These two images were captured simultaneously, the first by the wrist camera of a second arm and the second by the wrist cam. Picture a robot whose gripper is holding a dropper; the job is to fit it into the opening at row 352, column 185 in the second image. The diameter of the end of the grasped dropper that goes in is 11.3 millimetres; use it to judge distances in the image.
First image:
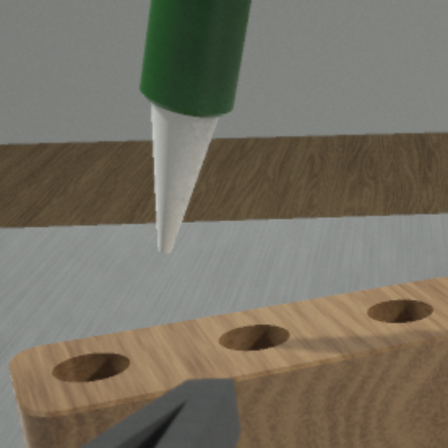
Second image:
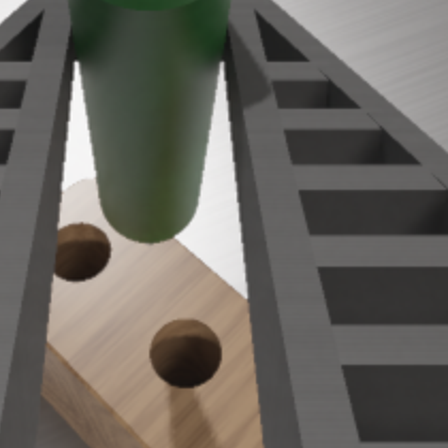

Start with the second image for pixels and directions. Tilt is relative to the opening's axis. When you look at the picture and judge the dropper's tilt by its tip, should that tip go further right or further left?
The tip should go further right.

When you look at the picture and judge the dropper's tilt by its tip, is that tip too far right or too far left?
The tip is too far left.

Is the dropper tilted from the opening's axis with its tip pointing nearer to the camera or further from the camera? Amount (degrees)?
16 degrees further

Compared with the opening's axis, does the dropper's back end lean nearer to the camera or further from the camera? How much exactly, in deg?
16 degrees nearer

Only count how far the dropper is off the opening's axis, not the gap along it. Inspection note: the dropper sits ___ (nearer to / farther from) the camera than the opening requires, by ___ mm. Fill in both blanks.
Farther from, 13 mm

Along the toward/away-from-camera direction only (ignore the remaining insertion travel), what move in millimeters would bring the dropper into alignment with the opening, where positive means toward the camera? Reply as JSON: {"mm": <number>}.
{"mm": 13}

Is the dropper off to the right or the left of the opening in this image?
The left
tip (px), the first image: [164, 250]
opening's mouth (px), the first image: [254, 337]
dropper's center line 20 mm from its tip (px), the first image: [180, 143]
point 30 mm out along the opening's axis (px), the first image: [236, 178]
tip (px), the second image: [149, 239]
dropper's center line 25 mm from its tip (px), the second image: [149, 198]
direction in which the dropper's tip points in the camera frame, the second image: [0.00, 0.46, 0.89]
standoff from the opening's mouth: 18 mm
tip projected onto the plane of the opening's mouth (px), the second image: [153, 288]
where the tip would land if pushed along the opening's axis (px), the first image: [177, 341]
